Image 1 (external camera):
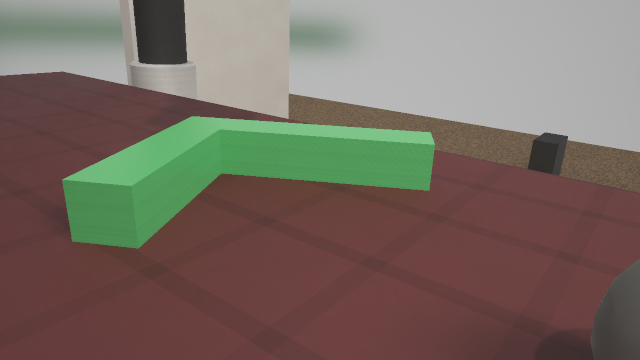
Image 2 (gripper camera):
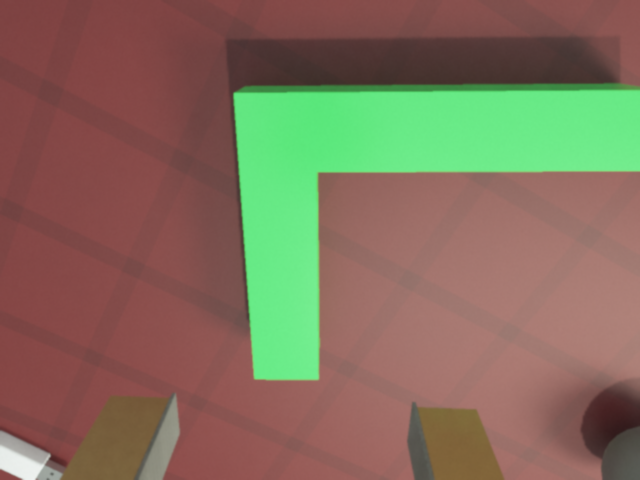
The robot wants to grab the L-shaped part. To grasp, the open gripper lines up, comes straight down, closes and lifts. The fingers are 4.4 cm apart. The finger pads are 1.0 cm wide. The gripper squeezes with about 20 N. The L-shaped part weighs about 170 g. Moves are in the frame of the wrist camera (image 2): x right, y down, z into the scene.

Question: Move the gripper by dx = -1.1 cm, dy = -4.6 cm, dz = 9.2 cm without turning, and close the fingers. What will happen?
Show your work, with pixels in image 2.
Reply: Open fingertips: [220, 205] and [336, 209]
Their height above the table: 3.0 cm
Way in: clear.
Between the pads: nothing. They close 0.3 cm short of it.
Answer: The fingers miss it, and close on air.
